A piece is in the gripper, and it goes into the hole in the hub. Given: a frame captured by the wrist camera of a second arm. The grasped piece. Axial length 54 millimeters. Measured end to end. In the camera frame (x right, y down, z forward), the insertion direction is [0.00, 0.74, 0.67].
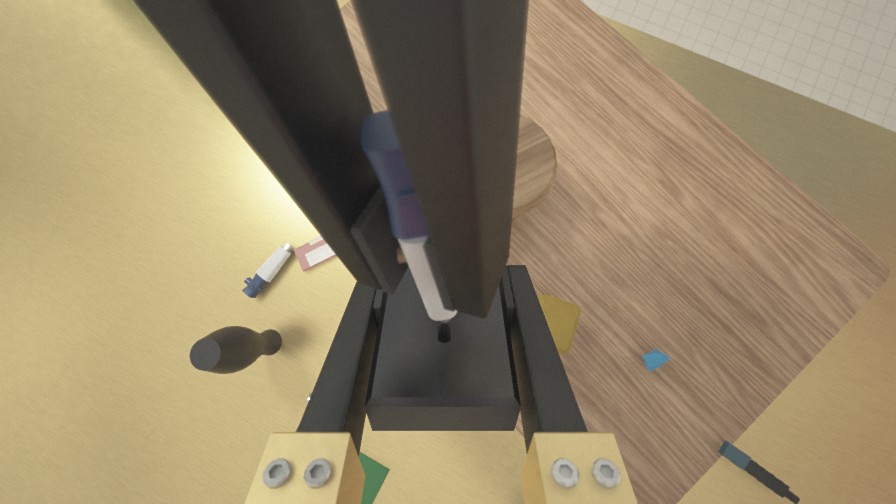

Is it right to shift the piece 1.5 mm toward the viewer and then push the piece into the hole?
No. That move goes the wrong way. Tilt the piece's rear end 7.1 degrees to the right and 7.7 degrees away from the viewer, pivoting on its leading end. Roll it 6.8 degrees clockwise, as seen from its rear end. Shift the piece 1.5 mm away from the viewer. Then slide it straight in.
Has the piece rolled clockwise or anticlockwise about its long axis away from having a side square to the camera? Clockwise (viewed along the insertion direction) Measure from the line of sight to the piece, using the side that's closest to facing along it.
Clockwise
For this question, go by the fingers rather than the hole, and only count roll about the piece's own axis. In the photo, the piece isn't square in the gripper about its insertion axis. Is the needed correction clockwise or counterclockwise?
Clockwise
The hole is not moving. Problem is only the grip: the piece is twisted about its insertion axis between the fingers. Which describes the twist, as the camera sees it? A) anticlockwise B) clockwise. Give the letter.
A
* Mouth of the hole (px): (444, 333)
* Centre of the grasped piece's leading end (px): (444, 312)
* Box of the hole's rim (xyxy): [436, 323, 451, 342]
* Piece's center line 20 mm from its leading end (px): (432, 265)
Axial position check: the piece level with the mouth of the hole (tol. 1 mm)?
No
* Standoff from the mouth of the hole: 11.1 mm
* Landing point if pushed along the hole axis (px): (444, 337)
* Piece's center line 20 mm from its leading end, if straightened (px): (443, 256)
